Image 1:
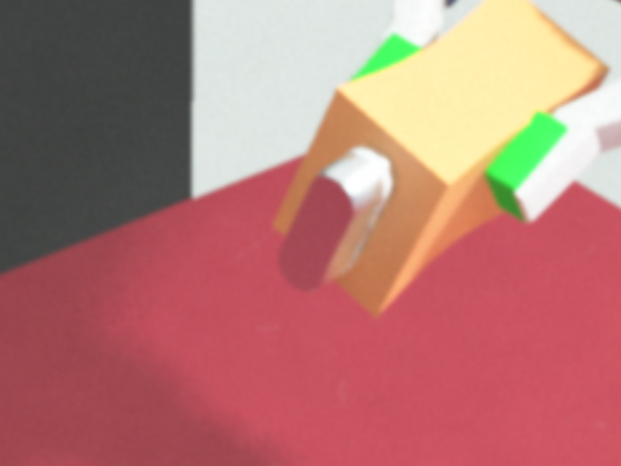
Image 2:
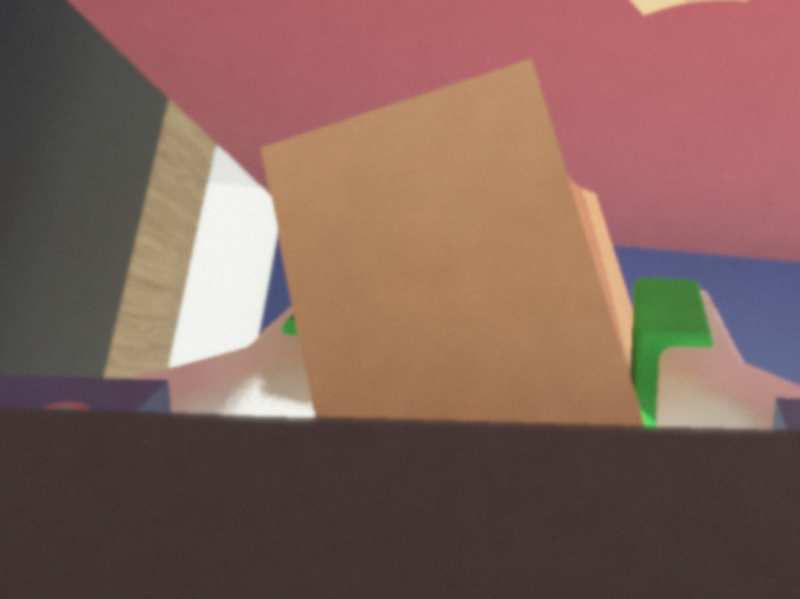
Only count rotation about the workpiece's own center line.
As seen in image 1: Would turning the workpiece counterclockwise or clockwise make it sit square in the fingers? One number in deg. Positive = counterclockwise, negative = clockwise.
19

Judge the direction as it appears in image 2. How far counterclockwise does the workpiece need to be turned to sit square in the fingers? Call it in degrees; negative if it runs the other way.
-19

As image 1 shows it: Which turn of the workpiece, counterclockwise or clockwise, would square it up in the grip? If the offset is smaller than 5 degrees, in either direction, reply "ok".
Counterclockwise

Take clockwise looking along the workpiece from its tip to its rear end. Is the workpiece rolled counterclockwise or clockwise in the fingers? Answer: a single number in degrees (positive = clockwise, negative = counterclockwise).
19
